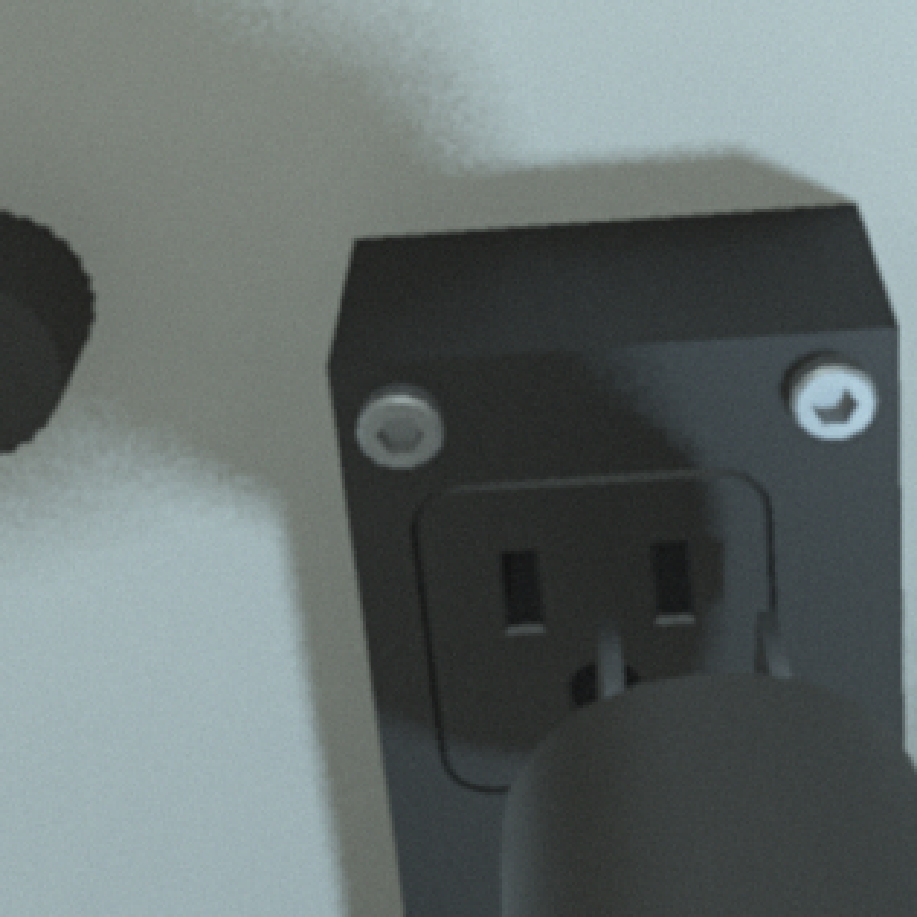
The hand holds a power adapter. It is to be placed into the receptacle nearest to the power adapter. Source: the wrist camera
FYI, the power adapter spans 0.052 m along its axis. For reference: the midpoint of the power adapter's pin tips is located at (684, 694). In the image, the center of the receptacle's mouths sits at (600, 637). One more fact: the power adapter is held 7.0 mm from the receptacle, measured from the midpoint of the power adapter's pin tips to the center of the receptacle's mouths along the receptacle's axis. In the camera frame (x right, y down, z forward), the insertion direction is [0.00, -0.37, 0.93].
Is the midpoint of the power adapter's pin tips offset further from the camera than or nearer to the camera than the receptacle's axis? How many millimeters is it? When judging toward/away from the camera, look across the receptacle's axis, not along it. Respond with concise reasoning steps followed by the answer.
Tip at (684, 694), receptacle at (600, 637)
Gap along the axis ≈ 7.0 mm
Pushed straight in, it lands at (678, 637)
Its miss has a component of 5.1 px further from the camera
Scale that way ≈ 9.61 px/mm
Offset = 5.1 / 9.61 = 0.5 mm
Answer: 0.5 mm further
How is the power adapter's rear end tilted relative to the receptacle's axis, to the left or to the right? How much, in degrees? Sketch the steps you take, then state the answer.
Tip at (684, 694)
20 mm back along its center line: (712, 886)
If it were straight, that would be at (701, 887)
The difference has a component of 11.2 px to the right
At about 14.01 px/mm, that's 11.2 / 14.01 = 0.8 mm
Its rear end leans asin(0.8 / 20) = 2° that way, so its tip points to the left
Answer: 2° right
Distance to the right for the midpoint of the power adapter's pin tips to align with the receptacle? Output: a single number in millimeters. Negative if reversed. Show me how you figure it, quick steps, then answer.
Tip at (684, 694), receptacle at (600, 637)
Gap along the axis ≈ 7.0 mm
Pushed straight in, it lands at (678, 637)
Its miss has a component of 77.7 px to the right
Scale that way ≈ 11.79 px/mm
Offset = 77.7 / 11.79 = 6.6 mm
Answer: -6.6
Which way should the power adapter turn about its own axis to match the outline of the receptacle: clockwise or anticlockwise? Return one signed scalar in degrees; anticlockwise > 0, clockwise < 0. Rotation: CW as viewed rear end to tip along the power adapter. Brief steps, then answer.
Across its tip, its midline runs from (596, 697) to (770, 692)
Matched to the receptacle, that would run from (597, 702) to (770, 686)
So it's rolled about 5° clockwise
Answer: +5
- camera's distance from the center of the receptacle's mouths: 16.7 cm
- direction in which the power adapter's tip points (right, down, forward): [-0.04, -0.37, 0.93]
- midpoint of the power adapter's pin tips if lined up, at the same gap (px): (602, 693)
